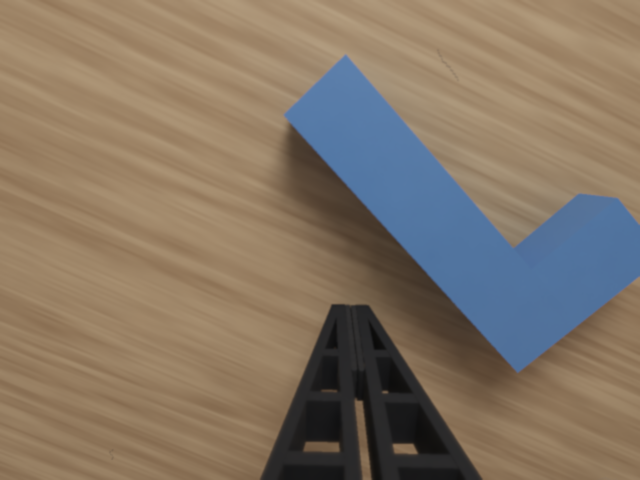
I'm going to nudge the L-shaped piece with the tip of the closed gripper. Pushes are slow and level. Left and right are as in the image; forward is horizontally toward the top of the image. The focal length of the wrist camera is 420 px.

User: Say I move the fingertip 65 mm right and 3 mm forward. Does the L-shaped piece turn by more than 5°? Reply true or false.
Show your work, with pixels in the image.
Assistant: The push goes from [349, 317] to [551, 308].
In the image, it goes mostly right.
The center of mass is at [463, 228]. Projected to the push's height, it's at [458, 225].
The push's line passes below the center of mass.
Pushing right, below the center of mass, turns it counterclockwise.
Answer: true

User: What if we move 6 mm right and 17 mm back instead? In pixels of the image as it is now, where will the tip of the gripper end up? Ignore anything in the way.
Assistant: [367, 366]

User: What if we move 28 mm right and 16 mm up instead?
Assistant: [450, 337]
